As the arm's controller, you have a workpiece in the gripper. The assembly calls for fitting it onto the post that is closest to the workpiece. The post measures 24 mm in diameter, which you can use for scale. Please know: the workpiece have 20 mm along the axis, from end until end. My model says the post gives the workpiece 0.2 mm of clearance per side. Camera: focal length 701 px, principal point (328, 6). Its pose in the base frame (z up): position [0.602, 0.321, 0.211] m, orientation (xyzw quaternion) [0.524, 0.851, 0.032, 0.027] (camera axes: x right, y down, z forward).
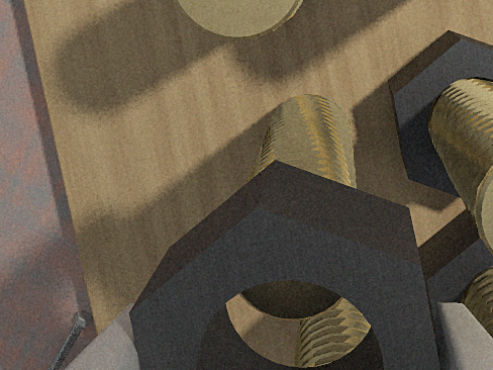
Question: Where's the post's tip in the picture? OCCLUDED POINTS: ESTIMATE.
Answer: (292, 257)

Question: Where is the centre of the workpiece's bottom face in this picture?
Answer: (301, 293)

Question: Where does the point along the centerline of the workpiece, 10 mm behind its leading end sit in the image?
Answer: (296, 327)

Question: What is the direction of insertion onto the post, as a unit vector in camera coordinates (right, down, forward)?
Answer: [0.01, -0.08, 1.00]

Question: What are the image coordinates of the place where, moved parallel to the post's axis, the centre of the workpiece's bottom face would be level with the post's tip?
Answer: (303, 269)

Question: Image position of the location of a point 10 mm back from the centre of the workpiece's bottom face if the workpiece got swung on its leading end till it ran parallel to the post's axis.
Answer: (297, 328)

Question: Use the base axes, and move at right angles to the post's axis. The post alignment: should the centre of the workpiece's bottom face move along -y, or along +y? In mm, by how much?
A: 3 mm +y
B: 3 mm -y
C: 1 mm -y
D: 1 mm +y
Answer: B

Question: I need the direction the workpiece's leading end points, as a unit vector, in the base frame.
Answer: [-0.01, 0.02, -1.00]

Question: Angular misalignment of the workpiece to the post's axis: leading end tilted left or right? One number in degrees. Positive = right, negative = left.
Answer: 1

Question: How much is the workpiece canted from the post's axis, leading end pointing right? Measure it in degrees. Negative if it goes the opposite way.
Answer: 1

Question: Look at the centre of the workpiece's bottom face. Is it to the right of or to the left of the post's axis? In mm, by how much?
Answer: 2 mm right

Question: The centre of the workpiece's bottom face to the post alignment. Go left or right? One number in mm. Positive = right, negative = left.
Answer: -2

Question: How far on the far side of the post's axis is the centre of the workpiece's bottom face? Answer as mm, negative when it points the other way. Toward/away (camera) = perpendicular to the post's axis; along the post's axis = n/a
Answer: 2

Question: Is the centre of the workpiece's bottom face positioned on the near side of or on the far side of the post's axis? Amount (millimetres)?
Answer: 2 mm to the far side

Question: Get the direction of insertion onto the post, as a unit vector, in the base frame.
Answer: [0.00, 0.00, -1.00]

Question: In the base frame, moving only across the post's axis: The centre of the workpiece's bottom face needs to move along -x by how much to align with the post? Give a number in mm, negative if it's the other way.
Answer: 1

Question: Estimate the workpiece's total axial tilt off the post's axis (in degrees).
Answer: 1
